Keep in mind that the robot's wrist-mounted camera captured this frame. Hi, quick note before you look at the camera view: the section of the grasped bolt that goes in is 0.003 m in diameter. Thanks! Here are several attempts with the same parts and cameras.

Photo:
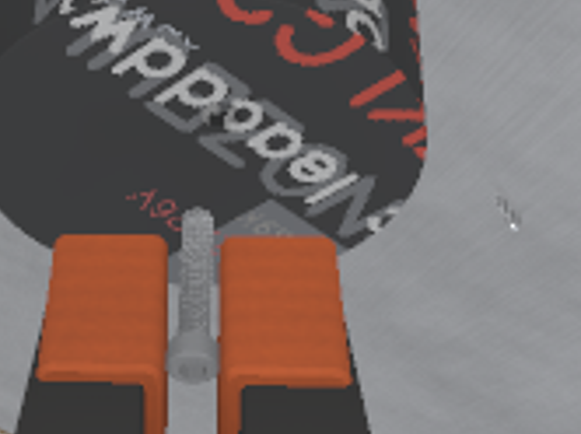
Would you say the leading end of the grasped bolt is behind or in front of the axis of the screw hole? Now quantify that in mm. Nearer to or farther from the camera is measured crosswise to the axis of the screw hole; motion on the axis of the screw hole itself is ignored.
Behind, 2.0 mm
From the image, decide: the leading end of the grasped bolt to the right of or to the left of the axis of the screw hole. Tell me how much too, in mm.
Left, 1.8 mm
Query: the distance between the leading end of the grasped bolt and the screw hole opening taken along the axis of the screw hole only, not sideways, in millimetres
11.1 mm

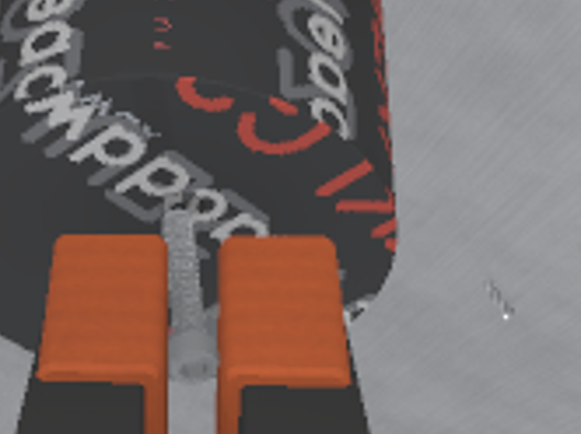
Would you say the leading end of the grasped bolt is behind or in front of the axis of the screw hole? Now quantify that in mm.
Behind, 1.3 mm
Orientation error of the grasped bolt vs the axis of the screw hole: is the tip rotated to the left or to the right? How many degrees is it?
Left, 7°
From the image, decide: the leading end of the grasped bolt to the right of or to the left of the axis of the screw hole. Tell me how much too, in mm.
Left, 0.4 mm
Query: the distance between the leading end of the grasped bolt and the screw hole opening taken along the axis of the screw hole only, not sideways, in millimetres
0.3 mm

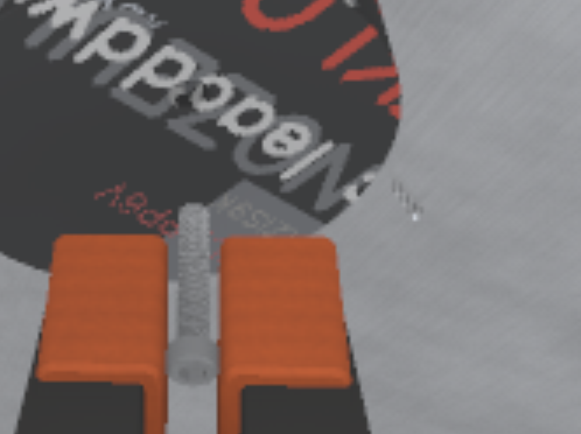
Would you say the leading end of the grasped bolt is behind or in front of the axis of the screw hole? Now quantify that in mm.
Behind, 7.7 mm
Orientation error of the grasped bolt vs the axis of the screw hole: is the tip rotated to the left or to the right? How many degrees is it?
Right, 7°
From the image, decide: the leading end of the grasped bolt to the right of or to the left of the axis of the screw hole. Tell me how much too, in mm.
Left, 1.1 mm
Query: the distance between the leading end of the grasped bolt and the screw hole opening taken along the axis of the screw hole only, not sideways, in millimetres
7.8 mm

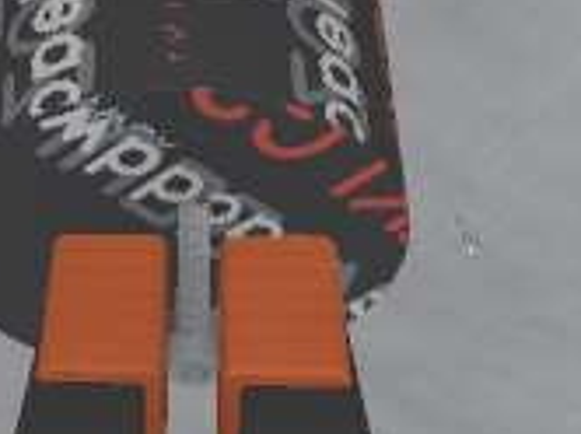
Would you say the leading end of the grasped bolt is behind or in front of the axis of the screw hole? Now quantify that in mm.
0.0 mm
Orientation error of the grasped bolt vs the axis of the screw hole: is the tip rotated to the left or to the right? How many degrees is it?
Right, 2°
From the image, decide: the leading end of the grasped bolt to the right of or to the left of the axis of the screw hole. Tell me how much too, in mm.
Left, 0.2 mm
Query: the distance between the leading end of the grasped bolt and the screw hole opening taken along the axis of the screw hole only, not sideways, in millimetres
0.2 mm

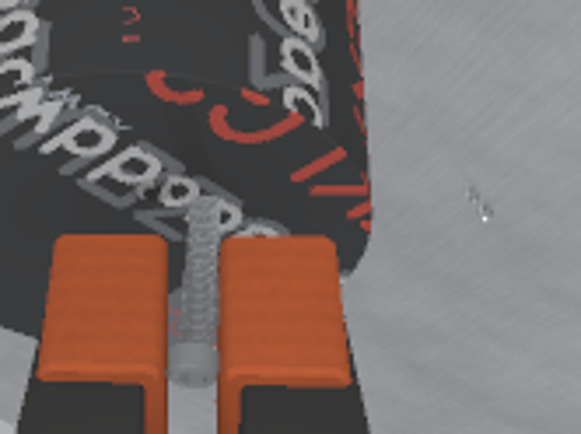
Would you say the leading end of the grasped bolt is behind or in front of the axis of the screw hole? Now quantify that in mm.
Behind, 0.9 mm
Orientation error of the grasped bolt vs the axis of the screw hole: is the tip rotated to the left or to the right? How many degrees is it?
Right, 4°
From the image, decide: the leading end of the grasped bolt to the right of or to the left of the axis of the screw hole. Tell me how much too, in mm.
Right, 4.8 mm
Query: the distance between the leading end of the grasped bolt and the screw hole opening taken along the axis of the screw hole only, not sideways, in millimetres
0.3 mm

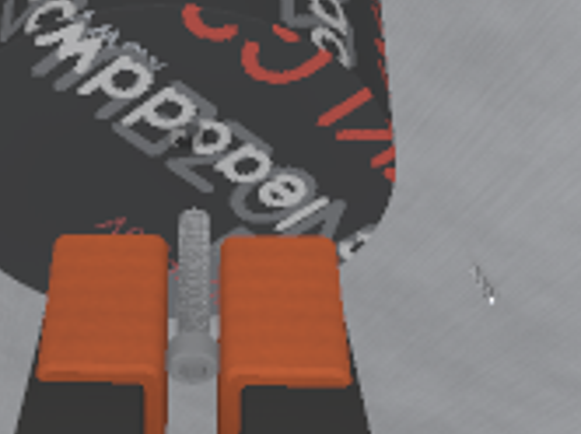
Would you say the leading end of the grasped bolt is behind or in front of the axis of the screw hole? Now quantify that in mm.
Behind, 2.2 mm
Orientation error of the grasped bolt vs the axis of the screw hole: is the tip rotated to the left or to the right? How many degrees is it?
0°
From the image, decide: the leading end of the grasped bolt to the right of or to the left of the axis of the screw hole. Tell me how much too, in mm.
Right, 0.8 mm
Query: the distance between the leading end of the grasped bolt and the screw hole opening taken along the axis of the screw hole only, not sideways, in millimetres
8.4 mm

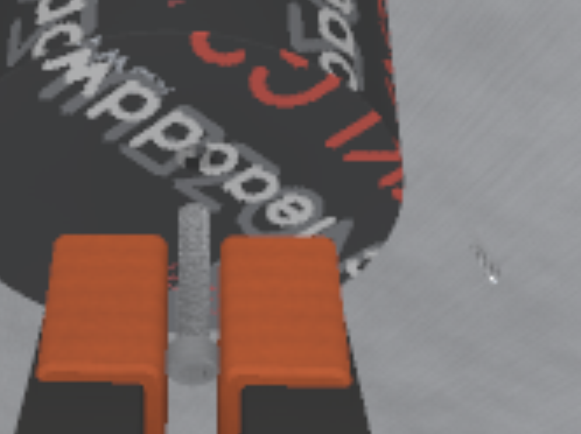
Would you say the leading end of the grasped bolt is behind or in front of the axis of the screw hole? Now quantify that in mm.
0.0 mm
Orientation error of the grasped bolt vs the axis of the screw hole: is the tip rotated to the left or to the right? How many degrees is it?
0°
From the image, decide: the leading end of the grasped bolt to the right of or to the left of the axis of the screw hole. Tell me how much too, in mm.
0.0 mm
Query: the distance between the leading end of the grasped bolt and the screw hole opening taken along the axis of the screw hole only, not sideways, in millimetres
6.7 mm

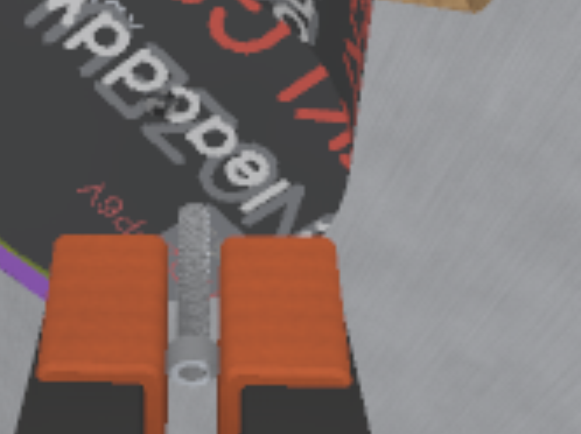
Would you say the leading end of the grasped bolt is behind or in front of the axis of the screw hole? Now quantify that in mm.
In front, 4.8 mm
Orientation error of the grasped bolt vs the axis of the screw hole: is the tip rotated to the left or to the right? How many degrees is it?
Left, 10°
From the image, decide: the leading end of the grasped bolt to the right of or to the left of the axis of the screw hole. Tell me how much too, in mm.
Right, 6.1 mm
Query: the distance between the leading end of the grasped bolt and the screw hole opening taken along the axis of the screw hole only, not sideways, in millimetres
21.5 mm
